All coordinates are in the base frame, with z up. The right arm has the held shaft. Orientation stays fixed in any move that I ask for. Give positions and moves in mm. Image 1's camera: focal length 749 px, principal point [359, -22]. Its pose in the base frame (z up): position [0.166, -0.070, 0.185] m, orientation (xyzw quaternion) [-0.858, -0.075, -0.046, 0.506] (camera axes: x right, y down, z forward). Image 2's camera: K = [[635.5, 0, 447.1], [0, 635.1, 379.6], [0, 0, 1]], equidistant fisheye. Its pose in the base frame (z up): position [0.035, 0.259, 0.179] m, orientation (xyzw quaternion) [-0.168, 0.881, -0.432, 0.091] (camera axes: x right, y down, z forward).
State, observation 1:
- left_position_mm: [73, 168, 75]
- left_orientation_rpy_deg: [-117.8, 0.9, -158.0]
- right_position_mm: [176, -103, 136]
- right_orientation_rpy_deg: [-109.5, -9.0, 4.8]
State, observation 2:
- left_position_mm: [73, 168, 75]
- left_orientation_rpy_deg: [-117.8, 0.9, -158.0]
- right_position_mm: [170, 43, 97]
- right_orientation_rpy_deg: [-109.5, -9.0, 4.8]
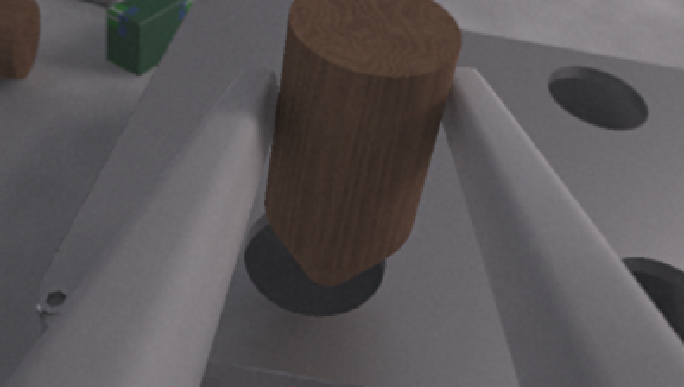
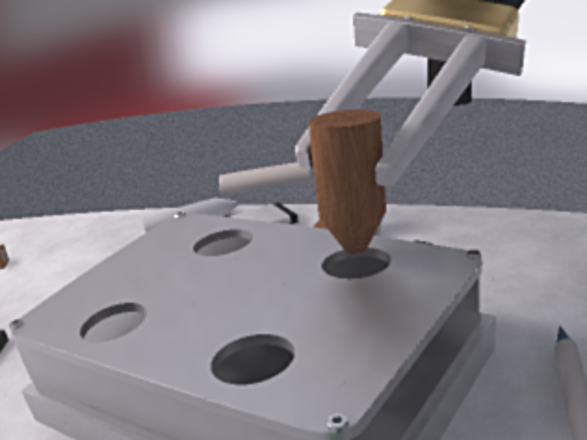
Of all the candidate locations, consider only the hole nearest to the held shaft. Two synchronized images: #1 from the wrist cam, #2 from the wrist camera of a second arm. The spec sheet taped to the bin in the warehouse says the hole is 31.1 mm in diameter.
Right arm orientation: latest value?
[-109.5, -9.0, 4.8]
